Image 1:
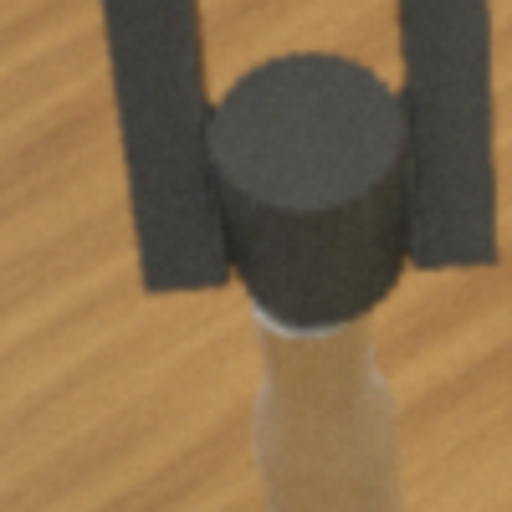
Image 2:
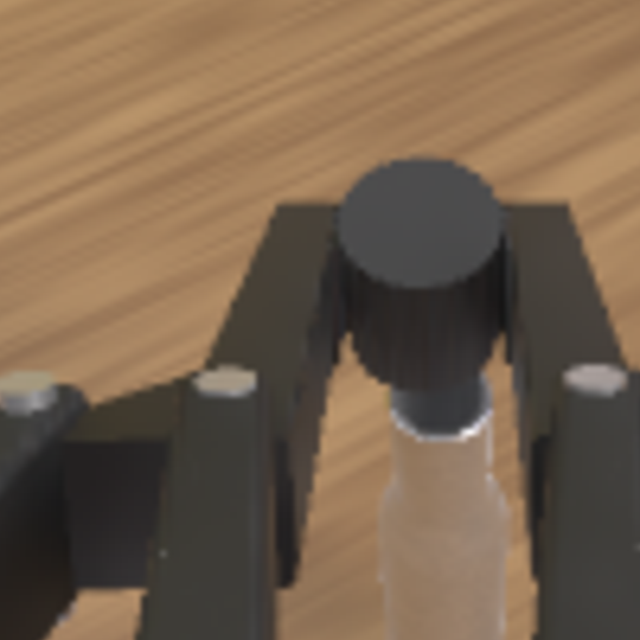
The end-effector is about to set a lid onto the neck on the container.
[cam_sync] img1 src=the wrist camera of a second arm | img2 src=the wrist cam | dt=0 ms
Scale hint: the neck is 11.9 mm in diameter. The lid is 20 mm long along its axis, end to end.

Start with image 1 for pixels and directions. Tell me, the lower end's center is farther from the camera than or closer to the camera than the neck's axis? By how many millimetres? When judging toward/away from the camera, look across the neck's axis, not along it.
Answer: closer, 2.4 mm

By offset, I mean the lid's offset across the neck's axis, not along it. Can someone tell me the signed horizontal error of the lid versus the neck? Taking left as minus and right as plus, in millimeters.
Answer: +1.6 mm

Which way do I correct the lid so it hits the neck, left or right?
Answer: left
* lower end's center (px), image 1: (320, 250)
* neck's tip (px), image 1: (308, 285)
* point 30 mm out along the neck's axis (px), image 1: (286, 105)
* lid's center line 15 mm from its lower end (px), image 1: (310, 160)
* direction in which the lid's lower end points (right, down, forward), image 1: [0.02, 0.44, 0.90]
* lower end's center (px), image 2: (424, 329)
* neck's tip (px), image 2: (440, 395)
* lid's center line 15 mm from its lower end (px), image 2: (421, 248)
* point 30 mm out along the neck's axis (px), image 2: (437, 236)
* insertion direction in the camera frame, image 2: [-0.02, 0.56, 0.83]
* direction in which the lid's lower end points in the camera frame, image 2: [-0.02, 0.56, 0.83]
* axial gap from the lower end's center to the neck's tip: 9.9 mm
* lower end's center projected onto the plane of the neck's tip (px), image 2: (426, 378)
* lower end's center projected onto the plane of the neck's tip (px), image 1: (326, 303)
